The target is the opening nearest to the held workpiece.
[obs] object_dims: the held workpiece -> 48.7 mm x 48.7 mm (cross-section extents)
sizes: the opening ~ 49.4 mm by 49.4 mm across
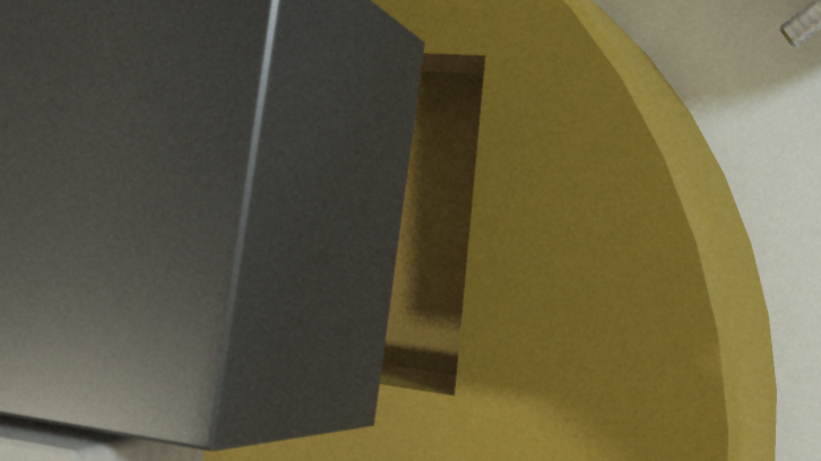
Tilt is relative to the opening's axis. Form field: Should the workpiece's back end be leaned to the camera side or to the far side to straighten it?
The back end should be leaned 4° to the far side.
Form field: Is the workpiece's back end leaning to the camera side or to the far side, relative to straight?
The back end leans 4° to the camera side.
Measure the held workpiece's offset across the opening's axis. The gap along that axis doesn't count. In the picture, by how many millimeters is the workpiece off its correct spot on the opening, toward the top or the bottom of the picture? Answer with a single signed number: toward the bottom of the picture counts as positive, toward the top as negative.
+1.3 mm
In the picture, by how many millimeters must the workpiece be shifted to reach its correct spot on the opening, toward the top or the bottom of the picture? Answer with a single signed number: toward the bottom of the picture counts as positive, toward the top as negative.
-1.3 mm
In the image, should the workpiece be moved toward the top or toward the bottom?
Top
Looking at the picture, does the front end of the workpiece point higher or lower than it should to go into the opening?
lower
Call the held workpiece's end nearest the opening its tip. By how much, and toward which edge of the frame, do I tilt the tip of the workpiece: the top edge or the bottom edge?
6° toward the top edge
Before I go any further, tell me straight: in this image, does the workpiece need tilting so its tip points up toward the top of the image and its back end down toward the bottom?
Yes
